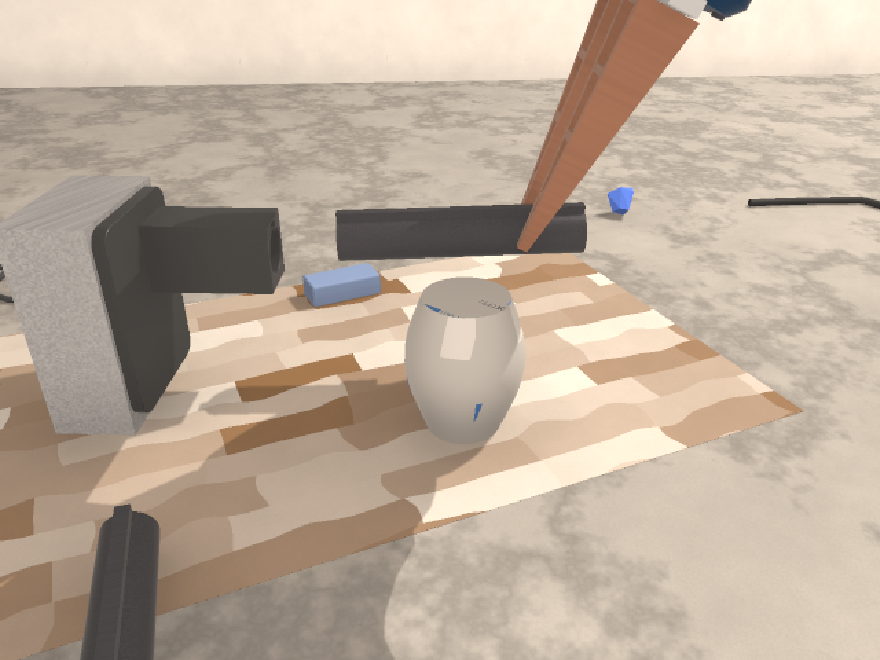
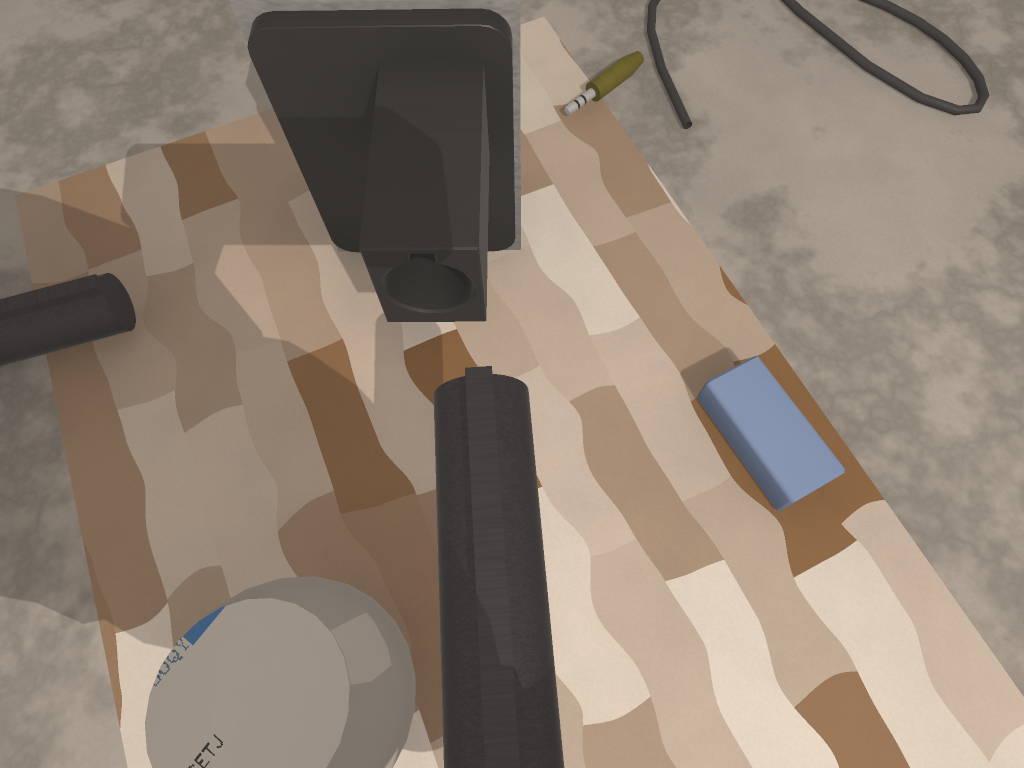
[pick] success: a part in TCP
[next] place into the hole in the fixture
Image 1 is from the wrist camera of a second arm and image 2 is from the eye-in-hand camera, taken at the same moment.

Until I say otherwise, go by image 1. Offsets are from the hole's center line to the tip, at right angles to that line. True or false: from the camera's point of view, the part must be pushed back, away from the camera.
False
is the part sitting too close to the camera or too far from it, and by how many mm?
too far from the camera, 10.6 mm
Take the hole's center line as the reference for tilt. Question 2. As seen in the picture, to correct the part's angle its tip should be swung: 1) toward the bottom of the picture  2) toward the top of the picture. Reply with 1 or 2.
2
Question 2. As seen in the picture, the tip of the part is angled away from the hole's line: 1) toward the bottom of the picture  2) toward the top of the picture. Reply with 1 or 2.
1
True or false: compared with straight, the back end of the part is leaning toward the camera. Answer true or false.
false
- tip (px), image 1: x=338, y=239
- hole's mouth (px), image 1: x=276, y=250
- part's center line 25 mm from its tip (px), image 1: x=395, y=237
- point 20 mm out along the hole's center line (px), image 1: x=323, y=251
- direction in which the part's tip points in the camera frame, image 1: [-1.00, 0.04, -0.04]
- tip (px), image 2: x=481, y=394
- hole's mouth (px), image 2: x=428, y=289
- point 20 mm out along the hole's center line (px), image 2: x=423, y=374
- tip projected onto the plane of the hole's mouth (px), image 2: x=483, y=287
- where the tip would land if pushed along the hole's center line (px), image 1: x=281, y=238
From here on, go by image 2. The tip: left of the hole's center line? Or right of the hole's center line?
right
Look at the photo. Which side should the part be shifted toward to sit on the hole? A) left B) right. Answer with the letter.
A
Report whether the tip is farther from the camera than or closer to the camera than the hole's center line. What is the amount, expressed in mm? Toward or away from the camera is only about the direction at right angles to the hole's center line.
2.0 mm closer
